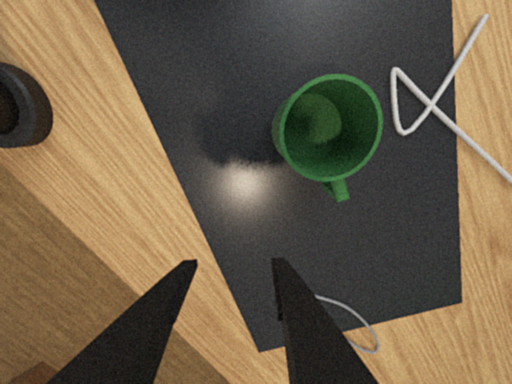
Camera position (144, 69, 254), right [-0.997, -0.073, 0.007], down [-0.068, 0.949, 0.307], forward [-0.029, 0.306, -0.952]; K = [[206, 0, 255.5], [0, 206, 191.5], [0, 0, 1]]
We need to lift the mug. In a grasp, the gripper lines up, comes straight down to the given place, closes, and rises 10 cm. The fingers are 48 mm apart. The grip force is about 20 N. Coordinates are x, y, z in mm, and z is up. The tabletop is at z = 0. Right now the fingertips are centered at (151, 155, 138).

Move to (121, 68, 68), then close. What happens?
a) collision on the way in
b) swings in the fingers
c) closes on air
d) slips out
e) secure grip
e
